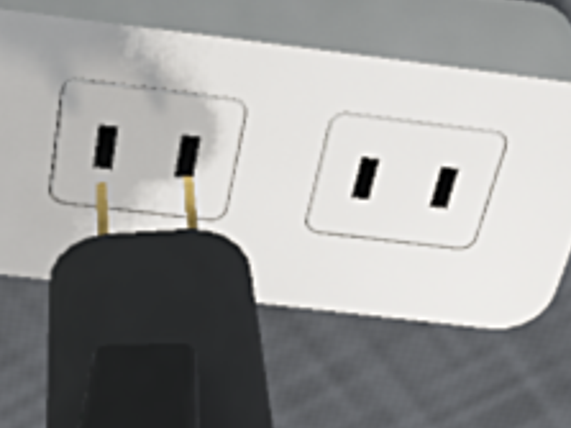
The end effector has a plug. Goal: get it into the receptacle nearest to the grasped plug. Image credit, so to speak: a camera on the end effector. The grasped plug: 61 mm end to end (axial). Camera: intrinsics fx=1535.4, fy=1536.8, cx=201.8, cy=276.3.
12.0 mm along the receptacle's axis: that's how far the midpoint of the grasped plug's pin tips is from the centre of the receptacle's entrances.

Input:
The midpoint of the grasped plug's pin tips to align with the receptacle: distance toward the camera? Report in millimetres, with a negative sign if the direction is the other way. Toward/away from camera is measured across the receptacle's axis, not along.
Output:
0.0

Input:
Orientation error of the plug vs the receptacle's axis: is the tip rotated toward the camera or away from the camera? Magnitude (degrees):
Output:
4° toward

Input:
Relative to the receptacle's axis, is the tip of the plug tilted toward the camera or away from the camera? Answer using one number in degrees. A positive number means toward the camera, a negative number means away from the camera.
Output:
4

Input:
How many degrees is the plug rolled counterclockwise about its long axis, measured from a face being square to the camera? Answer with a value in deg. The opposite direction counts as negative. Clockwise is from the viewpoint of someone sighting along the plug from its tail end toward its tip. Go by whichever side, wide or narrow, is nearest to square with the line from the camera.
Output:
1

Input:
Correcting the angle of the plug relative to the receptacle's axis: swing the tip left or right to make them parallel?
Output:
right

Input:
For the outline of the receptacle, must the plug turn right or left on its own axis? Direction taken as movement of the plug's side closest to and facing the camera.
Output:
right

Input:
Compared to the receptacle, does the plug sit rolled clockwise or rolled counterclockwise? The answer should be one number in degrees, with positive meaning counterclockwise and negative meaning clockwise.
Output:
11
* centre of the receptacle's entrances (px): (146, 152)
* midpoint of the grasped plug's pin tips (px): (145, 195)
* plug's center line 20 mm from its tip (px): (151, 283)
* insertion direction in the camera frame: [-0.03, -0.60, 0.80]
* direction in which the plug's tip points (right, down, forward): [-0.06, -0.65, 0.76]
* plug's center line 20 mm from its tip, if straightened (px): (145, 276)
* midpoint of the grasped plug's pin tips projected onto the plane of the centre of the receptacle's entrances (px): (145, 152)
